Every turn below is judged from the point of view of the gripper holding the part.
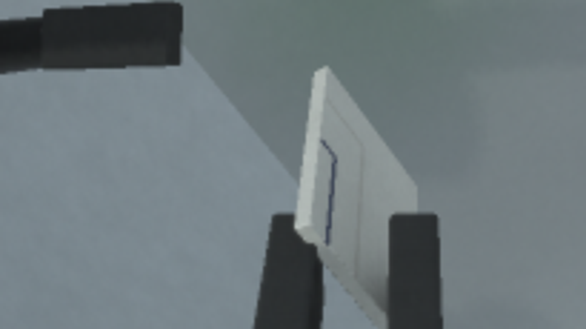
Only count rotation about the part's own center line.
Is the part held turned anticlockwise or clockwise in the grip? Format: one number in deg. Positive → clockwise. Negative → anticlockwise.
-31
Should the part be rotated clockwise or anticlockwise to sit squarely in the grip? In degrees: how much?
Clockwise, 31°
